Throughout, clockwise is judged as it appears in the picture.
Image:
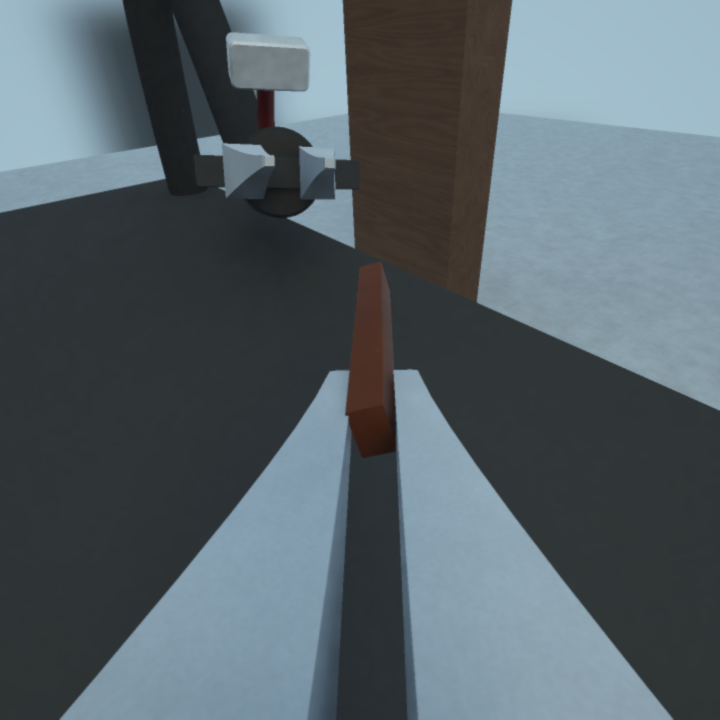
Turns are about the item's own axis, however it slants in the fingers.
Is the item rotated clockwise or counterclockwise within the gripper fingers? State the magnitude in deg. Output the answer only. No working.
15 degrees counterclockwise
